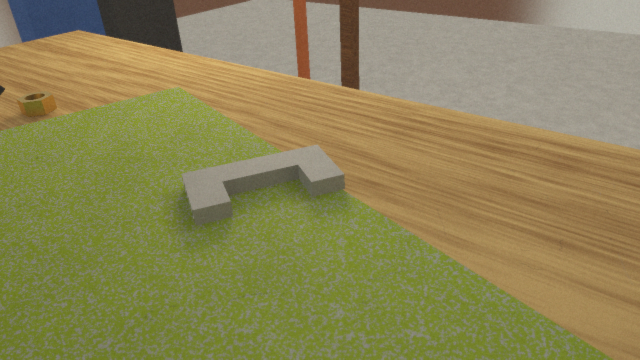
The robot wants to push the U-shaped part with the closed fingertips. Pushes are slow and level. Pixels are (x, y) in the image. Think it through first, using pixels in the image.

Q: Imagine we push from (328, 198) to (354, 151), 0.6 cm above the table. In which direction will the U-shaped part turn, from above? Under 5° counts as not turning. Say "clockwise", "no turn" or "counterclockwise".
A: Center of mass: (260, 178)
Looking along the push, its line passes 6.0 cm right of the center of mass.
Pushing on the right turns it counterclockwise.
Answer: counterclockwise
